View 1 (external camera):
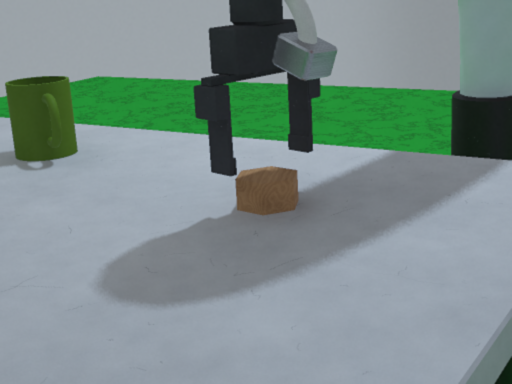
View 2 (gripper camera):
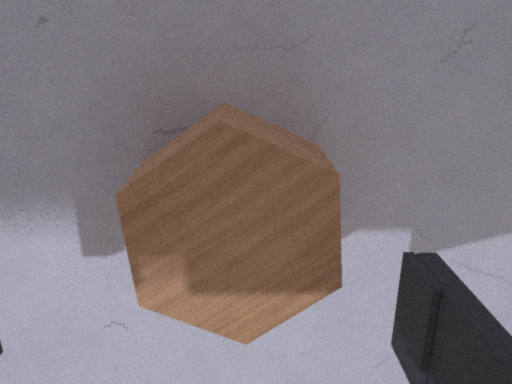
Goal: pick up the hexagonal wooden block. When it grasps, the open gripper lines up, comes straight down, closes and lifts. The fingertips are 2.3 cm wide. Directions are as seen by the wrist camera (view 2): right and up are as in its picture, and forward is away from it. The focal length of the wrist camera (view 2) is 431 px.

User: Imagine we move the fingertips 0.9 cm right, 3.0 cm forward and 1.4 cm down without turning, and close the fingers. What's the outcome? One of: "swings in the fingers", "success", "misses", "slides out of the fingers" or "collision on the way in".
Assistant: slides out of the fingers

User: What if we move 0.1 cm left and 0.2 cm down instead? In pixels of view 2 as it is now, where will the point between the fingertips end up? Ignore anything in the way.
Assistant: [194, 311]

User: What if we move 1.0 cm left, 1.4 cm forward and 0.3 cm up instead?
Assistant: [162, 276]

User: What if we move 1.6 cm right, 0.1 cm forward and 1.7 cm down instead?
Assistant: [272, 381]

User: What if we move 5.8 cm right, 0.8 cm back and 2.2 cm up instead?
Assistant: [493, 201]

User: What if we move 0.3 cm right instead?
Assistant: [213, 302]

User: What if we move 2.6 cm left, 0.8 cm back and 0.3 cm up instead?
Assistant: [58, 295]
